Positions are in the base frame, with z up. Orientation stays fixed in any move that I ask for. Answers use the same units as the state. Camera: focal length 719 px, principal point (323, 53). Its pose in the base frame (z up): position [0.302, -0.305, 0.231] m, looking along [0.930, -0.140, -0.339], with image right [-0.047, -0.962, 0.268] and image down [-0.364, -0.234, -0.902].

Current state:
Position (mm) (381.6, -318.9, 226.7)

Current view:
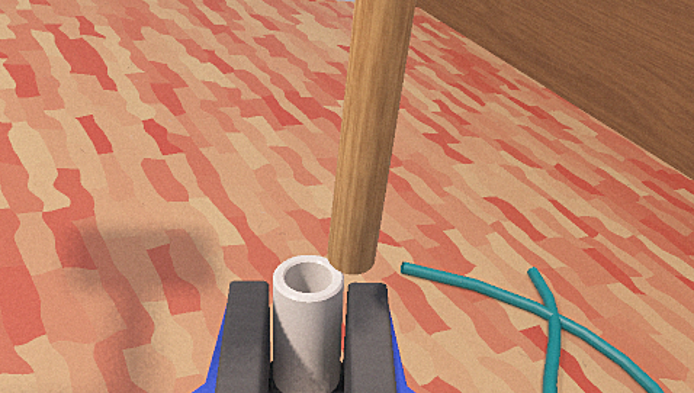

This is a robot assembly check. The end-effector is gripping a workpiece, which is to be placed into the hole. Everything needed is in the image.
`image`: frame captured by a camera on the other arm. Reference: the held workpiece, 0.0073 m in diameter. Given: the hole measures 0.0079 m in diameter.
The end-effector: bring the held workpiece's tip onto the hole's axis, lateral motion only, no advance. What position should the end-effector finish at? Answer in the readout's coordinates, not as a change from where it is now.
(389.0, -313.1, 225.2)
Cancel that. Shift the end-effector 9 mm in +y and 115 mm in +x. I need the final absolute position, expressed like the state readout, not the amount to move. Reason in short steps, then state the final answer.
Now at (381.6, -318.9, 226.7)
Move by (115.0, 9.0, 0.0)
x: 381.6 + 115.0 = 496.6
y: -318.9 + 9.0 = -309.9
z: 226.7 + 0.0 = 226.7
So: (496.6, -309.9, 226.7)
